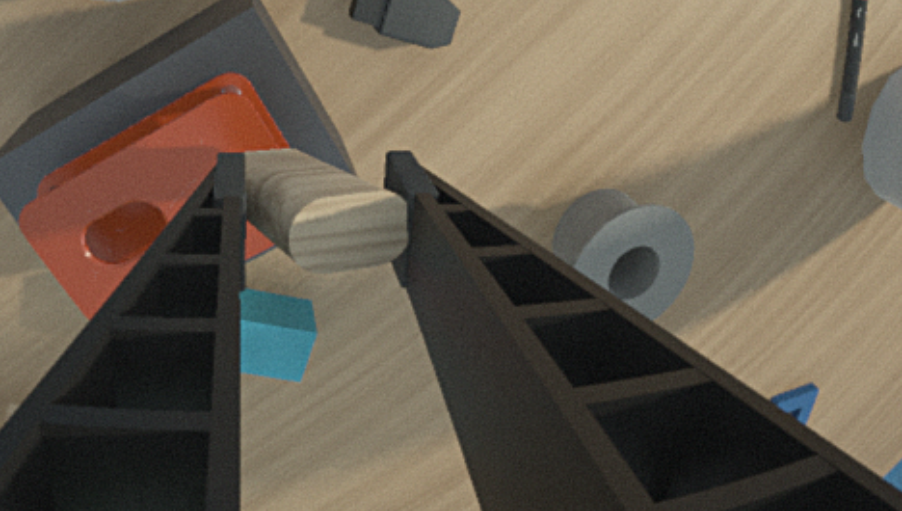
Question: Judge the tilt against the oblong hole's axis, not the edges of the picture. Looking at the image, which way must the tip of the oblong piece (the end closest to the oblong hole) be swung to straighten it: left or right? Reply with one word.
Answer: right
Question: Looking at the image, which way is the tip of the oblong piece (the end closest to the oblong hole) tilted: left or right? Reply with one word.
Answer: left
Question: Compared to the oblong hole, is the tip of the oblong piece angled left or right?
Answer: Left.
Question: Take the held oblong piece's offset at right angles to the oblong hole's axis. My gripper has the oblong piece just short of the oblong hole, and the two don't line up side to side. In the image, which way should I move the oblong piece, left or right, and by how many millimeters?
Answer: Left, 29.9 mm
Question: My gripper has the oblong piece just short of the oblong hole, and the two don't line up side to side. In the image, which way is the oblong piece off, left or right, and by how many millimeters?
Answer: Right, 29.9 mm
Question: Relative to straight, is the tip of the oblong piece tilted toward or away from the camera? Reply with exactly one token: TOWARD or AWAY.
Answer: AWAY
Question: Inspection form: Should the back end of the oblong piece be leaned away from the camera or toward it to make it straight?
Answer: The back end should be leaned 12.6° away from the camera.
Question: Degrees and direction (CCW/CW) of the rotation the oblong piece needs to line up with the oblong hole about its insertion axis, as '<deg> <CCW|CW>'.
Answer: 30.8 CCW
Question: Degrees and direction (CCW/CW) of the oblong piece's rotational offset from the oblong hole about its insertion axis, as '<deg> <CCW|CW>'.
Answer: 30.8 CW
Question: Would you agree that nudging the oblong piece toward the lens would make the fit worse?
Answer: Yes
